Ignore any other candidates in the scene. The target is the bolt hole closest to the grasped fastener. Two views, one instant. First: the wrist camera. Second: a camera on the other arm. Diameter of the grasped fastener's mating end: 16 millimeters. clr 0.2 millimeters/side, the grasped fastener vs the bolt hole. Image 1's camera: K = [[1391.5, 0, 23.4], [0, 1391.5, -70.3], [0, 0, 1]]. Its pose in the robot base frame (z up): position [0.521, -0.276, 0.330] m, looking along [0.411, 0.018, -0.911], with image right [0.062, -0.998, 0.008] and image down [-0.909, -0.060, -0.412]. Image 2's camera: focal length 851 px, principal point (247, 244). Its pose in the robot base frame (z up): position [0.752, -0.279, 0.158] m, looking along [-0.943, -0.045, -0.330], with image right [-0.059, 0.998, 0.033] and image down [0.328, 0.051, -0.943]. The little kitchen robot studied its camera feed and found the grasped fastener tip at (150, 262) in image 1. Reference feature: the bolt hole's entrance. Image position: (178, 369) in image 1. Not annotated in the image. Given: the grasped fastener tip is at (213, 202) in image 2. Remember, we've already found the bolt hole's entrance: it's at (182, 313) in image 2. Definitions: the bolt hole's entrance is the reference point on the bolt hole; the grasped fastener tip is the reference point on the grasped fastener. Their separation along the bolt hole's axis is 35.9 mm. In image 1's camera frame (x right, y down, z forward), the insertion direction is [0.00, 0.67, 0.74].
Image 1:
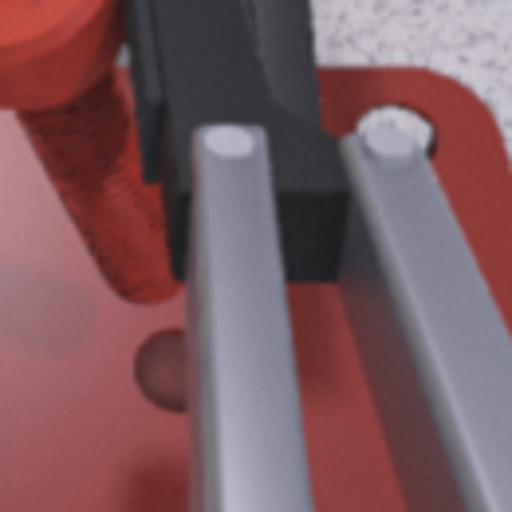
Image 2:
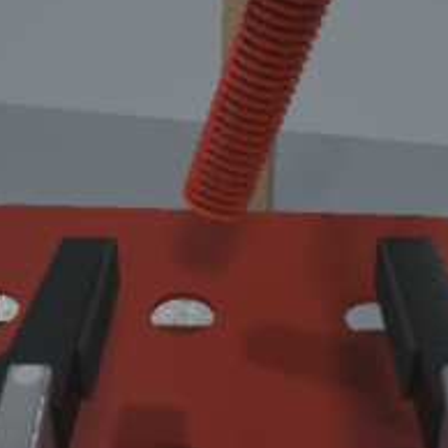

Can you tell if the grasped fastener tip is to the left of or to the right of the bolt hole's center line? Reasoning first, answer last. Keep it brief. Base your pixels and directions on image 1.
Leading end at (150, 262), bolt hole at (178, 369)
Gap along the axis ≈ 35.9 mm
Pushed straight in, it lands at (136, 361)
Its miss has a component of 43.2 px to the left
Scale that way ≈ 5.61 px/mm
Offset = 43.2 / 5.61 = 7.7 mm
So: left
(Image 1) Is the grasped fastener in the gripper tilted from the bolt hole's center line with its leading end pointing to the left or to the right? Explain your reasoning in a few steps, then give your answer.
Leading end at (150, 262)
50 mm back along its center line: (70, 98)
If it were straight, that would be at (175, 77)
The difference has a component of 99.5 px to the left
At about 7.41 px/mm, that's 99.5 / 7.41 = 13.4 mm
Its tail end leans asin(13.4 / 50) = 16° that way, so its leading end points to the right
So: right
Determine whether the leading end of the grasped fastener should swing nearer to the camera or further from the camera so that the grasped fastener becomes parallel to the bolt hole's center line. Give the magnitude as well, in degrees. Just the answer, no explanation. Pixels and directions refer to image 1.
nearer, 6 deg
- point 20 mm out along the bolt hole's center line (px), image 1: (188, 317)
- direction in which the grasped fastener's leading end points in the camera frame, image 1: [0.28, 0.62, 0.73]
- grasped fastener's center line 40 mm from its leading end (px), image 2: (272, 44)
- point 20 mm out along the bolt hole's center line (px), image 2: (181, 251)
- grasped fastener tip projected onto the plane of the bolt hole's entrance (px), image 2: (211, 318)
